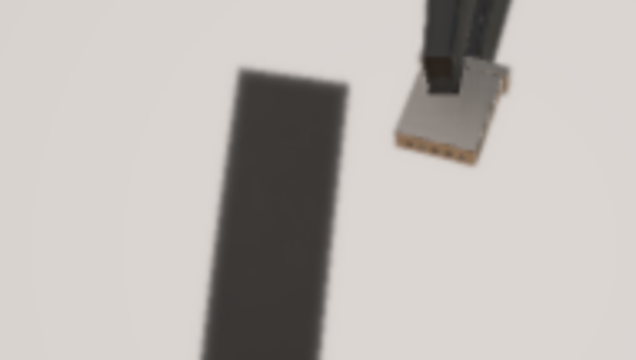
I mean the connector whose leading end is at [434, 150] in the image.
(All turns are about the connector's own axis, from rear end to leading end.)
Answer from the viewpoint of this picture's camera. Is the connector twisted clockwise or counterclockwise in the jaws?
Clockwise
